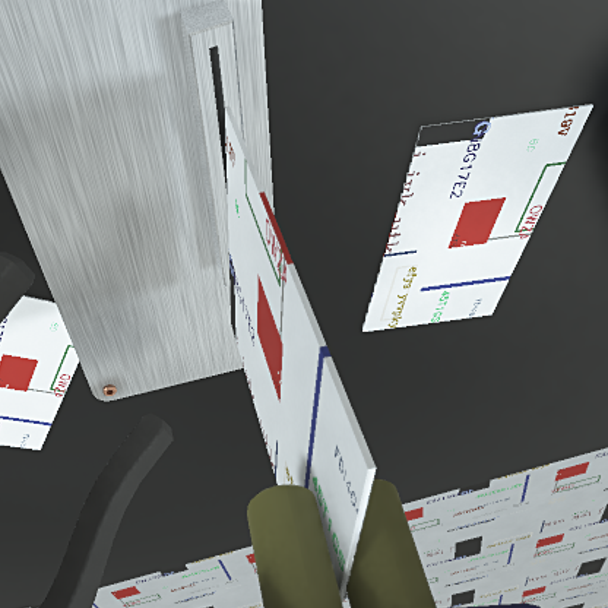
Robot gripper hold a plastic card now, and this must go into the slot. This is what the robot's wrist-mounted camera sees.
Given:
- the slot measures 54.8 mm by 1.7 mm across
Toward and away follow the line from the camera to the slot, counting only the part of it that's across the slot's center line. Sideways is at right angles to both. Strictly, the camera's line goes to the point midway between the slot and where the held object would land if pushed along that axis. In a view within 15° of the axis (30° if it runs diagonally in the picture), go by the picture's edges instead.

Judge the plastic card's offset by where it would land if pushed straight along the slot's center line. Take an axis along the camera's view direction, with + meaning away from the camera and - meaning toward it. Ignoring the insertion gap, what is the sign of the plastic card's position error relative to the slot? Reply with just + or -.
+
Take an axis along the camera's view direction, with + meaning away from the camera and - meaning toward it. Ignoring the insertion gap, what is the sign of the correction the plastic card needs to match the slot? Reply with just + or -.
-
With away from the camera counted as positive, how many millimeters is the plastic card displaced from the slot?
5.6 mm
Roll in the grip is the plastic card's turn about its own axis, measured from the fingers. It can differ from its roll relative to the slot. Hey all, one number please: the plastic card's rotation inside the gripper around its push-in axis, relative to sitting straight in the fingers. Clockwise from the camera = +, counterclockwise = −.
-5°
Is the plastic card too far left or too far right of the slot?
left
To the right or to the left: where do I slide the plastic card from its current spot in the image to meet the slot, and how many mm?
To the right, 3.5 mm
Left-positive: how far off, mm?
3.5 mm
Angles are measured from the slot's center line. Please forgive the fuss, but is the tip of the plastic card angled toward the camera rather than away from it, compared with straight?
No
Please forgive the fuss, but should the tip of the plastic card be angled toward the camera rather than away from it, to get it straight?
Yes
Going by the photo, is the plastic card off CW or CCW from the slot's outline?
It's off 5° CW.
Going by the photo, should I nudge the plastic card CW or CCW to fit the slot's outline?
Nudge it 5° CCW.
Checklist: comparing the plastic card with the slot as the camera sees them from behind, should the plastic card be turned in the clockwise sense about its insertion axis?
No
